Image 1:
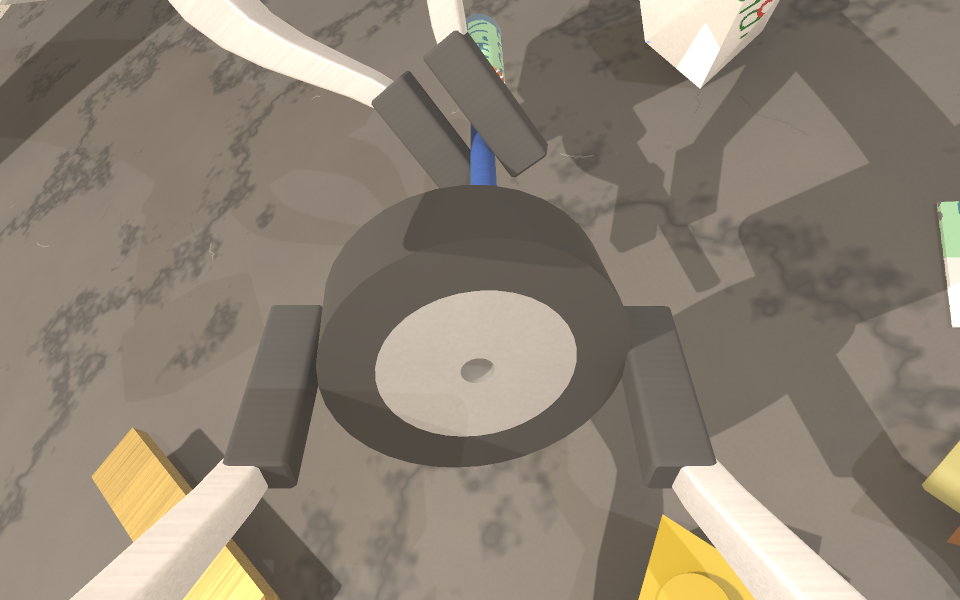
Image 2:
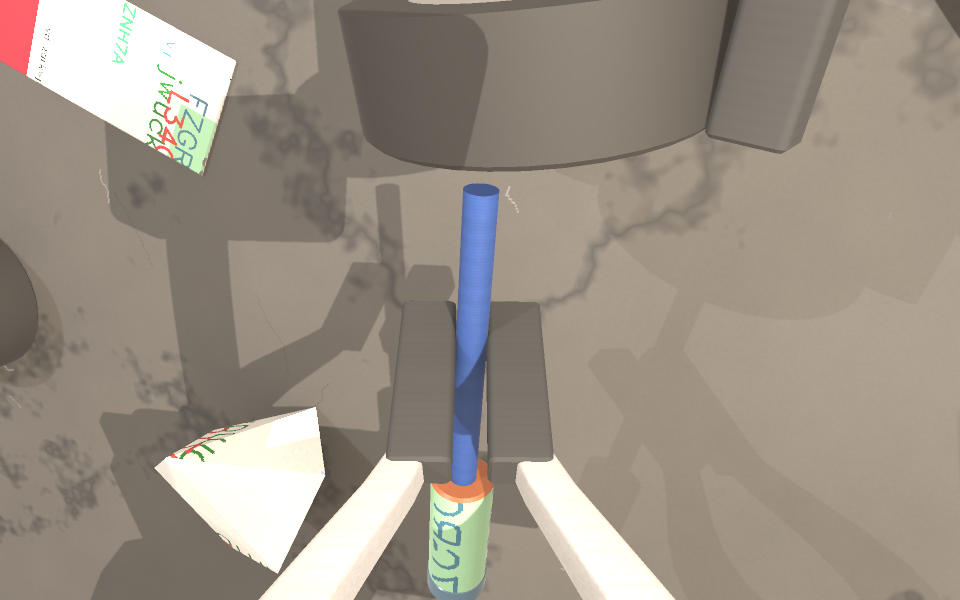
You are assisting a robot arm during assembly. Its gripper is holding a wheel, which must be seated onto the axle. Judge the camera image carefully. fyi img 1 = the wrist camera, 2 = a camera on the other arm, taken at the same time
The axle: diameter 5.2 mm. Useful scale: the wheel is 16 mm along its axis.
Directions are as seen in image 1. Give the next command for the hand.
Swing the wheel's tail end 7 degrees left and 7 degrees farther from the camera, pivoting on its leading end. Move the wheel 3.5 mm right and 7.7 mm closer to the camera. Then guide it straight on.
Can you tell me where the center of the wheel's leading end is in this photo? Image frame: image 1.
(466, 307)
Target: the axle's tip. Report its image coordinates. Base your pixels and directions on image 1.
(485, 235)
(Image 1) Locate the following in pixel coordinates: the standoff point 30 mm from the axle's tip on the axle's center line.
(489, 366)
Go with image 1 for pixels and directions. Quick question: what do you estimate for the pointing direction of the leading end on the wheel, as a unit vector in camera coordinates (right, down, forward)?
[-0.13, -0.62, 0.77]
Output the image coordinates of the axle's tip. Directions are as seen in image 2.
(481, 189)
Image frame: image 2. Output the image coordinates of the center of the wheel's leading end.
(539, 110)
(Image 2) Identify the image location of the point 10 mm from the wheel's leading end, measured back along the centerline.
(535, 33)
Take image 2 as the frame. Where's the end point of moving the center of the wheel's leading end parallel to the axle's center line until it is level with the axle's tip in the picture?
(531, 183)
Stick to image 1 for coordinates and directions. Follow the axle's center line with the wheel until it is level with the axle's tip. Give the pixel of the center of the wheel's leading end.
(466, 267)
